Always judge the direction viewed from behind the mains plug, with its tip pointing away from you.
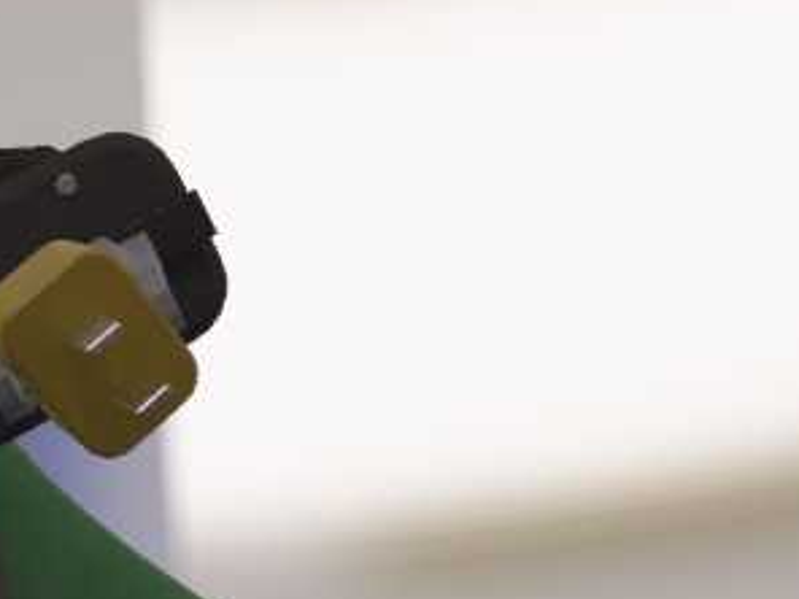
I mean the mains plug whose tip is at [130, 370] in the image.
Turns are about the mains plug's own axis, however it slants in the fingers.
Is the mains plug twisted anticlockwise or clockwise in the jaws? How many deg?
11.1 deg clockwise

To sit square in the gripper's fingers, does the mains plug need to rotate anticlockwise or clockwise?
anticlockwise
